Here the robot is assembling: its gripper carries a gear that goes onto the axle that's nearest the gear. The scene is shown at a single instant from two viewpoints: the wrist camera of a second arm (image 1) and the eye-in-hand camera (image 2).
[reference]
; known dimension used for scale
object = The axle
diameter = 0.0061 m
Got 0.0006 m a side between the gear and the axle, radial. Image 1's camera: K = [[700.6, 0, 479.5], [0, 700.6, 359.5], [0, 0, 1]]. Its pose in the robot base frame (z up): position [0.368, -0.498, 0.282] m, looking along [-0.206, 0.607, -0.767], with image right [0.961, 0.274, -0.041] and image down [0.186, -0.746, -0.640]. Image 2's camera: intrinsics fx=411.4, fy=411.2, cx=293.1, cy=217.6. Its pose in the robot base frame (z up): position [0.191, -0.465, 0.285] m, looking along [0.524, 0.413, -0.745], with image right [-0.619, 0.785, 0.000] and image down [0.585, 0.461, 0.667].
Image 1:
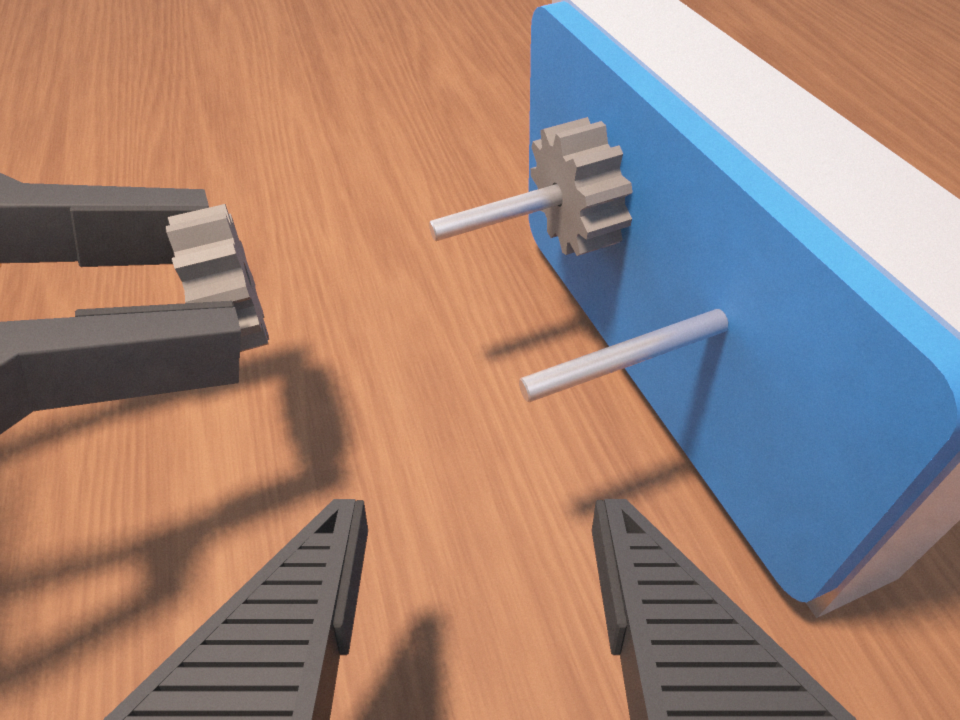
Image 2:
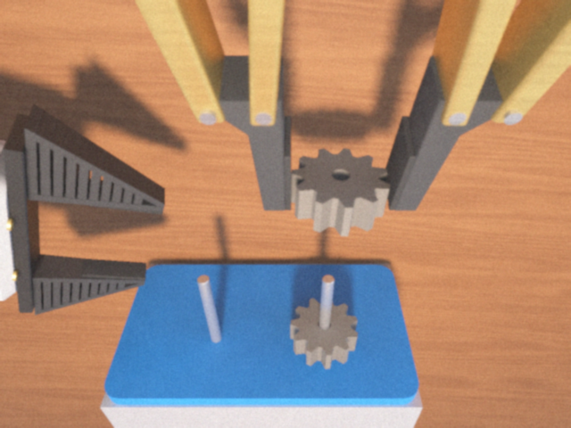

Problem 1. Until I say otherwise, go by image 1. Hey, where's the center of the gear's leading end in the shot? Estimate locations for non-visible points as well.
[248, 275]
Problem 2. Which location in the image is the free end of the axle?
[432, 231]
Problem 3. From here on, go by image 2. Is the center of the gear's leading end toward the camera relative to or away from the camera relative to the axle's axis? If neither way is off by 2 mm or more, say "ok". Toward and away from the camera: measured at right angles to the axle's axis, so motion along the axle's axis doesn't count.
toward
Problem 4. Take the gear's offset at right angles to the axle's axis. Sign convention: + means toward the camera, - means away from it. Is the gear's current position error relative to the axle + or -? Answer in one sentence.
The error is +.
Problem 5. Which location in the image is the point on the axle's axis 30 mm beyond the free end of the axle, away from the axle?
[332, 236]
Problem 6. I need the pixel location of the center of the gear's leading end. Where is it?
[336, 203]
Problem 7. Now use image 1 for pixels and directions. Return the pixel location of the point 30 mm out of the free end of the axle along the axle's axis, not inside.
[330, 261]
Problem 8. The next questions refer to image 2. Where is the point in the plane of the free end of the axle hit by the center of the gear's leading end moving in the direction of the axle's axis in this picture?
[329, 283]
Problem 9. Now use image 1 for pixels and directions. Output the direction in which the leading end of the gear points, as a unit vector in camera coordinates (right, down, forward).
[0.94, -0.28, 0.21]
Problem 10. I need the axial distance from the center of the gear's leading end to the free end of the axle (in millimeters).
52 mm
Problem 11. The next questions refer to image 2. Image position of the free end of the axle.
[328, 279]
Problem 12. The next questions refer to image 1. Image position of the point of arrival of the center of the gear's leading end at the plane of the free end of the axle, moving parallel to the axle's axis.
[430, 222]
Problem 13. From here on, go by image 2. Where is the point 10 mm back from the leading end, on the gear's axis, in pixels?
[339, 183]
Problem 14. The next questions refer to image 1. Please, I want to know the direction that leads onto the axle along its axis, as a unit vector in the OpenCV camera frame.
[0.92, -0.32, 0.21]
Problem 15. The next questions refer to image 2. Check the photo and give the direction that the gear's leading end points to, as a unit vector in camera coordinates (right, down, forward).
[-0.03, 0.73, 0.68]
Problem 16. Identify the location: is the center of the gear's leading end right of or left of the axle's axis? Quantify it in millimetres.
right, 1 mm
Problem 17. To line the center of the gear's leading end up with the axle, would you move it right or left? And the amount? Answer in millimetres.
left, 1 mm
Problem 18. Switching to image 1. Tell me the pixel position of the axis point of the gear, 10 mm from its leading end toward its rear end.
[210, 285]
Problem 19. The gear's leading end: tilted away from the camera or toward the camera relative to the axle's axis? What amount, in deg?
toward, 0.8°
